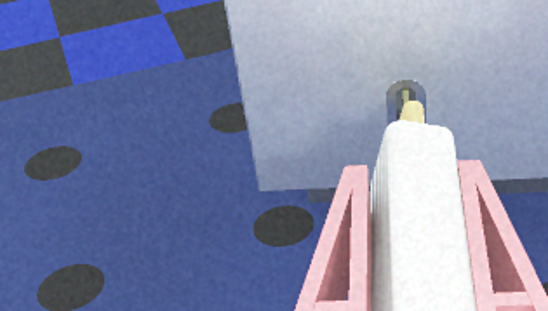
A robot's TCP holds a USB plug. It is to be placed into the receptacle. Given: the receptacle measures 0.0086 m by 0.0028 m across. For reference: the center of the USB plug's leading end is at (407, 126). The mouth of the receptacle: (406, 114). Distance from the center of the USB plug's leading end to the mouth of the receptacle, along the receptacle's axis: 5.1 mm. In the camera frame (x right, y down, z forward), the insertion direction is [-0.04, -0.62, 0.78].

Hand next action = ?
Twist the USB plug 14.7° counterclockwise, as seen from its back end. Shift the USB plug 0.18 cm to the far side. Then slide it straight in.
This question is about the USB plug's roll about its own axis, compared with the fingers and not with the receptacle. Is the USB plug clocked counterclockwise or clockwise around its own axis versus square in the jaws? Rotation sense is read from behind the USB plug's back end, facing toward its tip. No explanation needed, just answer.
Clockwise
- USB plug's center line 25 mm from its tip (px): (418, 274)
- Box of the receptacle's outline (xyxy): [395, 87, 417, 141]
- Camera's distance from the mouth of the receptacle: 11.2 cm
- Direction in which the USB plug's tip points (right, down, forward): [-0.05, -0.64, 0.77]
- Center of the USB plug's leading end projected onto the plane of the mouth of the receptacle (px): (406, 103)
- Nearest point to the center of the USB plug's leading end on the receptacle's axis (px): (408, 138)
